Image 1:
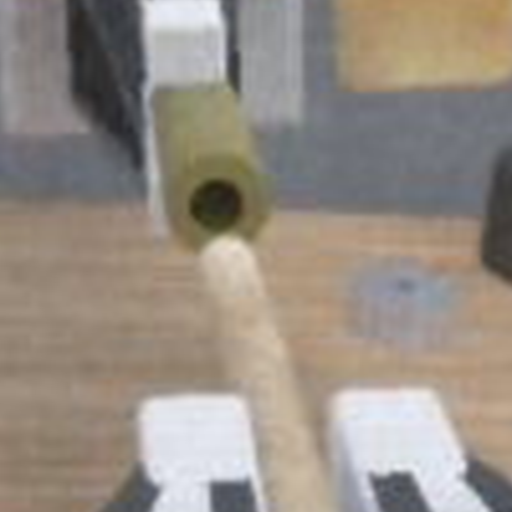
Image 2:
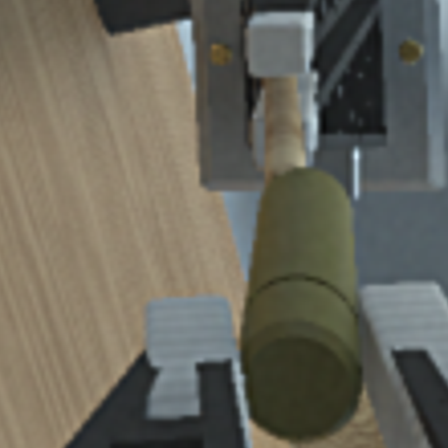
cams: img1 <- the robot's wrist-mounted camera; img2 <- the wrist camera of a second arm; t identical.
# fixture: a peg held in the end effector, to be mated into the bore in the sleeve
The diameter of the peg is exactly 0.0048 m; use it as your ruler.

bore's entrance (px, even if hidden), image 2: (304, 212)
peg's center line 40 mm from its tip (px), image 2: (280, 81)
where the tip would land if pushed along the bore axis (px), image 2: (284, 212)
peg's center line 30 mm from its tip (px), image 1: (278, 444)
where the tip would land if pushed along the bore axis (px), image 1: (217, 227)
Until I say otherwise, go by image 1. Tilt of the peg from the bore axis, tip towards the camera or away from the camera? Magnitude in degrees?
towards, 3 deg
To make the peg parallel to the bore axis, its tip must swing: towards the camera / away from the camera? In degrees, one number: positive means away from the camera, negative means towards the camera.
+3
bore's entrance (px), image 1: (216, 205)
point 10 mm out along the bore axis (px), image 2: (306, 180)
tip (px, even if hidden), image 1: (225, 260)
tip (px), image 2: (286, 185)
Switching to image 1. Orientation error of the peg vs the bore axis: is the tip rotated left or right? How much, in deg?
left, 1 deg
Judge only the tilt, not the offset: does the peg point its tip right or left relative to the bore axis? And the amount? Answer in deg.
left, 1 deg
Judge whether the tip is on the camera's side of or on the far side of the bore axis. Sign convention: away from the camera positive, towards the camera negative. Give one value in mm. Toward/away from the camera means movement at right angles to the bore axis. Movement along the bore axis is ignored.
+2.1
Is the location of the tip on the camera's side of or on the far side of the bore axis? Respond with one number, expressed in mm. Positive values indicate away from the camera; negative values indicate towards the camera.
+2.1
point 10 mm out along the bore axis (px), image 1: (226, 244)
